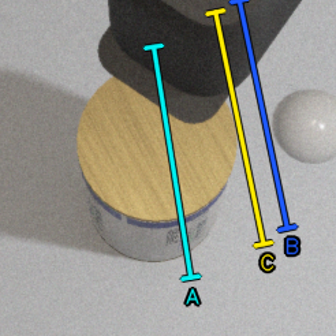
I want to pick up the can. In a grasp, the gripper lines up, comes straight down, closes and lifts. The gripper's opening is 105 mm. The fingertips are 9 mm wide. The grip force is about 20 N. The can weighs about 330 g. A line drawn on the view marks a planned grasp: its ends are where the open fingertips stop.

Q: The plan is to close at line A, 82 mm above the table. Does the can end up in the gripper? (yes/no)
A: yes
